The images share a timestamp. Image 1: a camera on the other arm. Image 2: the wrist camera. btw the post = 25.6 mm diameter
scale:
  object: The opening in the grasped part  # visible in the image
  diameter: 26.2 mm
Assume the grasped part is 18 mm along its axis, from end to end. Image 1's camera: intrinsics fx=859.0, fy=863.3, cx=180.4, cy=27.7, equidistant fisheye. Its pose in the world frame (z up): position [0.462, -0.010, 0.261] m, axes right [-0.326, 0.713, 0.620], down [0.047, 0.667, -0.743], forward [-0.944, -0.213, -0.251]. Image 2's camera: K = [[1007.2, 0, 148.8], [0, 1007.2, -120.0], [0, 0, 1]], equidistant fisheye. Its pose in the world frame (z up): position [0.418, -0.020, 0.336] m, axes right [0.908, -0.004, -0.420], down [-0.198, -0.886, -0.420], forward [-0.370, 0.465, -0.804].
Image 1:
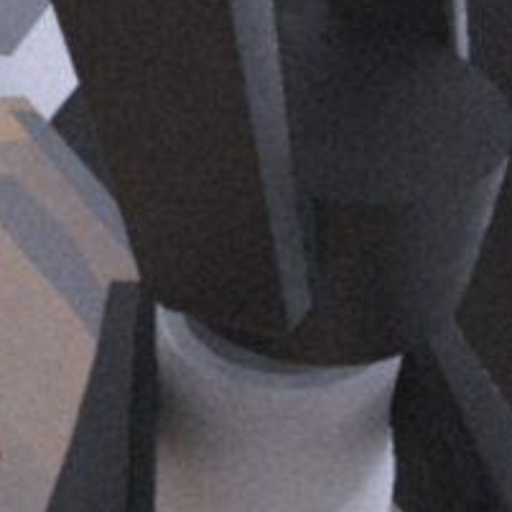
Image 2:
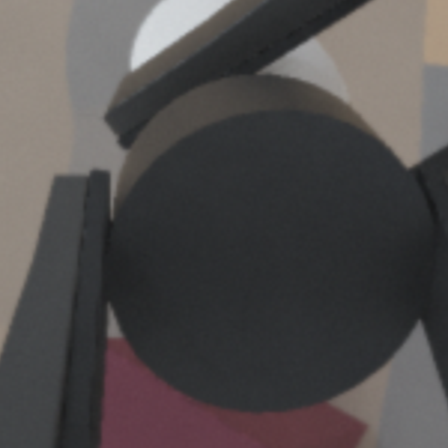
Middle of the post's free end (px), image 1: [284, 297]
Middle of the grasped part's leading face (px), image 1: [312, 250]
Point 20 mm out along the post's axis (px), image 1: [300, 128]
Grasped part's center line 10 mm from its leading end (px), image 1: [328, 167]
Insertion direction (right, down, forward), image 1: [0.00, 0.90, 0.43]
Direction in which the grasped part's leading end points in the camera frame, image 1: [-0.06, 0.89, 0.45]
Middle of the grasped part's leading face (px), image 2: [255, 210]
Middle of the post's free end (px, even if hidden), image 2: [266, 205]
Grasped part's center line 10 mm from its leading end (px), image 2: [265, 241]
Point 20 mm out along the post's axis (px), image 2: [290, 279]
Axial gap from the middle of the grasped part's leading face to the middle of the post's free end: 6 mm
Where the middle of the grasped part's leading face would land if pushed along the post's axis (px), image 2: [250, 192]
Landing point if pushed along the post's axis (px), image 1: [307, 292]

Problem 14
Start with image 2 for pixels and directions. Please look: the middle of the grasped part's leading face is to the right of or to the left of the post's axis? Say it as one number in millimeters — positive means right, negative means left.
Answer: -1

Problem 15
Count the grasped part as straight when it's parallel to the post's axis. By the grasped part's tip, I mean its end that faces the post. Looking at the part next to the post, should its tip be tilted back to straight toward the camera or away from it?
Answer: Its tip should be tilted back toward the camera.

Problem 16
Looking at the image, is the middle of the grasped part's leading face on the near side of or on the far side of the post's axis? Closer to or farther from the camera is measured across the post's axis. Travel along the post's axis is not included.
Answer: Near side

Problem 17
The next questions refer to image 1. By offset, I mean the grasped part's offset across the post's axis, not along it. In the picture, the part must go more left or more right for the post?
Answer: More left

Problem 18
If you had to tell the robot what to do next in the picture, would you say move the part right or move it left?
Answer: I'd say move it left.
